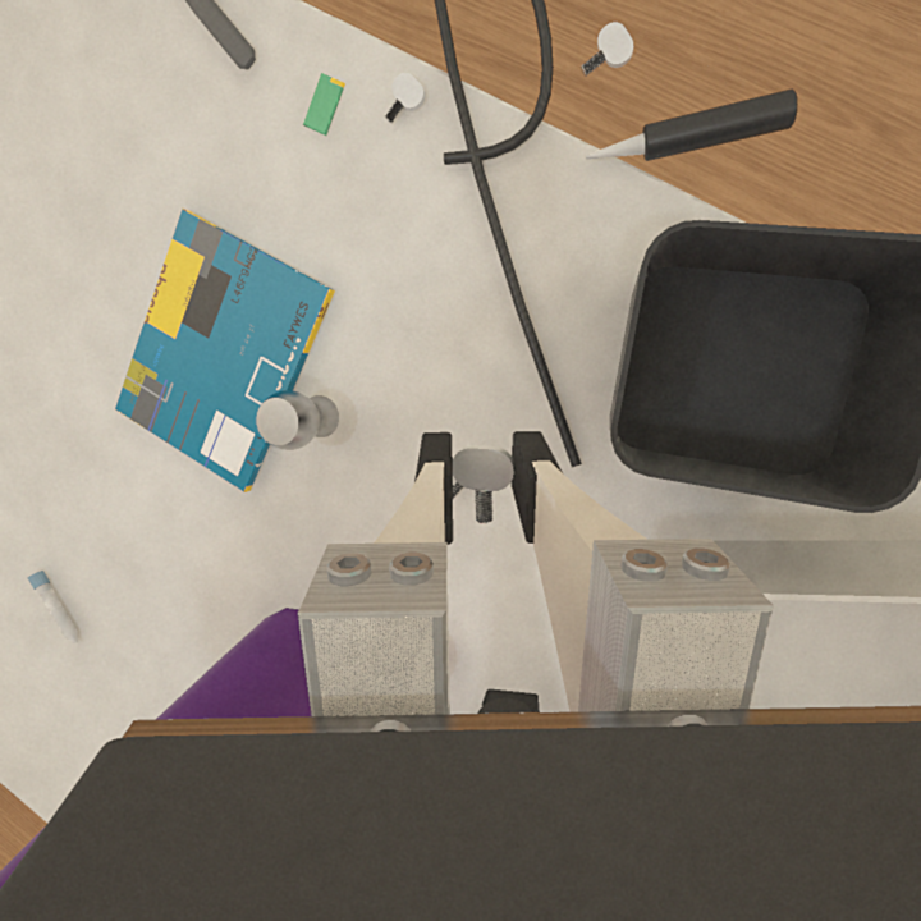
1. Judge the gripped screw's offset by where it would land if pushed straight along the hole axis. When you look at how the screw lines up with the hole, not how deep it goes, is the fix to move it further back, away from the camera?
No
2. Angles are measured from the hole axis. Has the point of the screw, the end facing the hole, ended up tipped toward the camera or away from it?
Away from it
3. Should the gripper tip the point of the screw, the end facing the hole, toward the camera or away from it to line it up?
Toward the camera
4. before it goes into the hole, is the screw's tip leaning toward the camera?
no
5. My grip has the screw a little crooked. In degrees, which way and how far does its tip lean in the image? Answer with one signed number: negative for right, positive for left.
4°
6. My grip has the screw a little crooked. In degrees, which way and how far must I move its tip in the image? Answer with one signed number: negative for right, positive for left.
-4°
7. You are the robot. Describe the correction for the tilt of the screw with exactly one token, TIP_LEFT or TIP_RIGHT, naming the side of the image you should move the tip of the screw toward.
TIP_RIGHT
